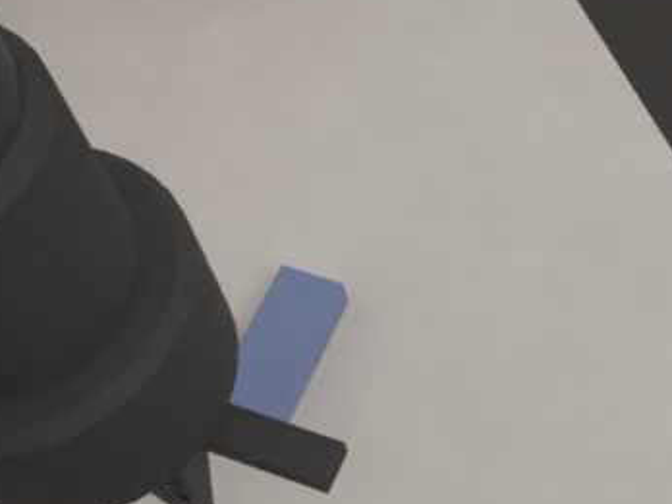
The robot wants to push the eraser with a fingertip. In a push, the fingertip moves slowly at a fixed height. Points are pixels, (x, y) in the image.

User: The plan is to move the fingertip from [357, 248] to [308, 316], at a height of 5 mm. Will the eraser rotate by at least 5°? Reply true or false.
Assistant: false
